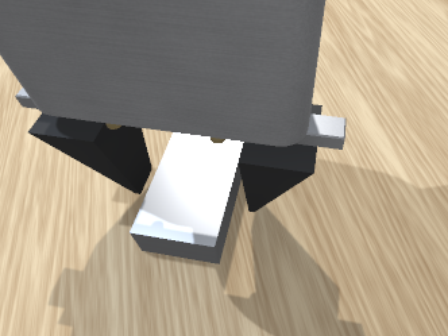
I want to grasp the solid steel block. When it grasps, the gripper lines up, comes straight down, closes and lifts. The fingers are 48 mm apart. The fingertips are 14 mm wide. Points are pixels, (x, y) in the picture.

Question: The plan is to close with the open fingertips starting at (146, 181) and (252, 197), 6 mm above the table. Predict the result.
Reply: It's held firmly, and lifts cleanly.
